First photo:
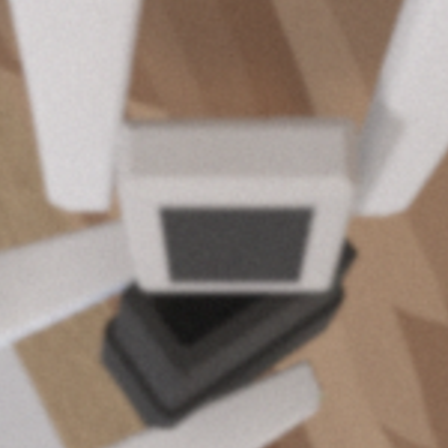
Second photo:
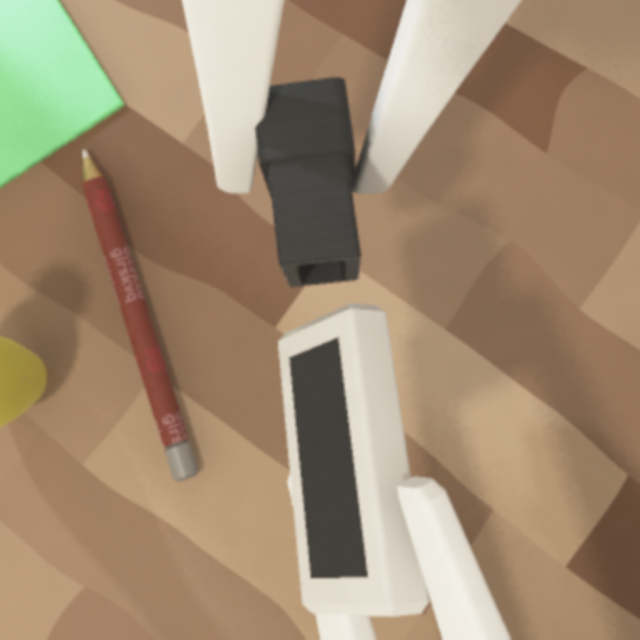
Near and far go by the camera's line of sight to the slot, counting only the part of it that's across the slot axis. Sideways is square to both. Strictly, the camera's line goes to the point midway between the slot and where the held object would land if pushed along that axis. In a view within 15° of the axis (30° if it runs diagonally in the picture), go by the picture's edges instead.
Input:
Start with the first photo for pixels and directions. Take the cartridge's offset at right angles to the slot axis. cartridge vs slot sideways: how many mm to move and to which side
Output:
1 mm, right
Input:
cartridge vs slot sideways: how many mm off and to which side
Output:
1 mm, left
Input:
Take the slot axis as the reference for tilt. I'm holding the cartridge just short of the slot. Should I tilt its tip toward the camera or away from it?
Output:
Toward the camera.
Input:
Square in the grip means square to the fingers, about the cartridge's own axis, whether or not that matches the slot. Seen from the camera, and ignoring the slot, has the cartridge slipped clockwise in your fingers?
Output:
Yes
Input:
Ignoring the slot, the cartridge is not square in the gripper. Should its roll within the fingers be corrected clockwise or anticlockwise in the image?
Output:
Anticlockwise
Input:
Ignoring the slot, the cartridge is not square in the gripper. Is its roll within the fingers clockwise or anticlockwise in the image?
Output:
Clockwise
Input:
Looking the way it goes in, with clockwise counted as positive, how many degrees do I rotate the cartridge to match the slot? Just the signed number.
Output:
-36
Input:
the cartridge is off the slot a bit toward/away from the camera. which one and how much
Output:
toward, 2 mm
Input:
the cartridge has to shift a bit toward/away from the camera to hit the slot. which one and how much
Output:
away, 2 mm
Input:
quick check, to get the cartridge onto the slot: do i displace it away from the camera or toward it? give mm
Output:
away from the camera, 2 mm
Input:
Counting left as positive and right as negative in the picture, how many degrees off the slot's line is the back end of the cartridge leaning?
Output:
4°
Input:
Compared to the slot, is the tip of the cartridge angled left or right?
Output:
Right.
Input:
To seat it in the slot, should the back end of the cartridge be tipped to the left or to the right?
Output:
right
